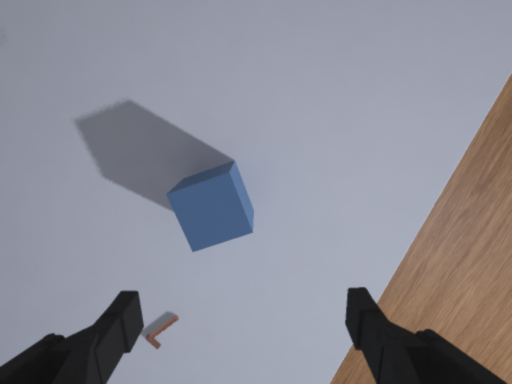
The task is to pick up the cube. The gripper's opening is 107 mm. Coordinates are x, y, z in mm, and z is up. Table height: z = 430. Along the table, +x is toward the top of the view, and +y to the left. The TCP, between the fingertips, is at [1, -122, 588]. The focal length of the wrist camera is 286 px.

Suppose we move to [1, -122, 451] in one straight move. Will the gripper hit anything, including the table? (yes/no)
yes

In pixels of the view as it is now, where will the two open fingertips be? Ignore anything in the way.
[196, 215] and [304, 213]

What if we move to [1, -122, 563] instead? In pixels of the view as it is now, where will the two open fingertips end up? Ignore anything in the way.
[157, 282] and [334, 279]

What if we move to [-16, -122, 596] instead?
[139, 347] and [347, 345]
